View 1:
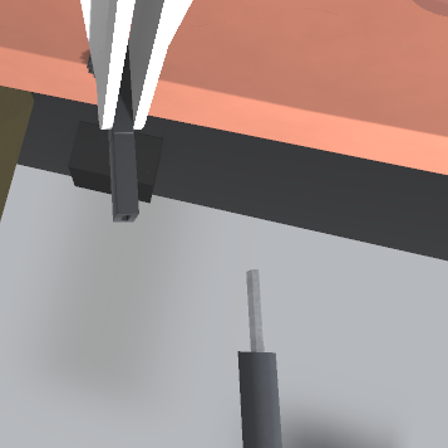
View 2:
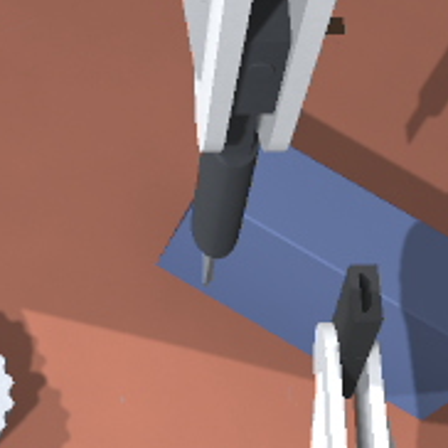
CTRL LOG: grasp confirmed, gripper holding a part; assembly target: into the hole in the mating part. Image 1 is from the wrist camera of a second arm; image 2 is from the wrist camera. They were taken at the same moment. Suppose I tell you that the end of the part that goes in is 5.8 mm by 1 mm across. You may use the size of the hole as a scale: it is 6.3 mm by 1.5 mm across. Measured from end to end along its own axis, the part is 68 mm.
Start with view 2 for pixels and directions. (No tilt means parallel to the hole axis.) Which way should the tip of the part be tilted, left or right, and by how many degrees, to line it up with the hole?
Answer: Right, 3.0 degrees

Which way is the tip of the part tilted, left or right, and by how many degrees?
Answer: Left, 3.0 degrees

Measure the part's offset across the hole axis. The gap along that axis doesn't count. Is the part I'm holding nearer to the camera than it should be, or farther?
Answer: It's nearer than it should be.

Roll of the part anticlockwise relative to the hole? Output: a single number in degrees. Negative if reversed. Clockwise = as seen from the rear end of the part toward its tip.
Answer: 0.0

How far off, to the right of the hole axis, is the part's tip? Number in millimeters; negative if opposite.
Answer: -22.6

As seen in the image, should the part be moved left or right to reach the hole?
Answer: Right
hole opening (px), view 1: (125, 218)
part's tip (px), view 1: (251, 270)
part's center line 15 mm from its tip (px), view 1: (256, 353)
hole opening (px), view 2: (365, 292)
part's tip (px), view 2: (206, 269)
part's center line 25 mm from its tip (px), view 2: (221, 189)
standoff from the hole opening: 10.7 mm
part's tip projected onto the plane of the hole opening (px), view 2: (205, 297)
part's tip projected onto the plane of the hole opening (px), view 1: (245, 215)
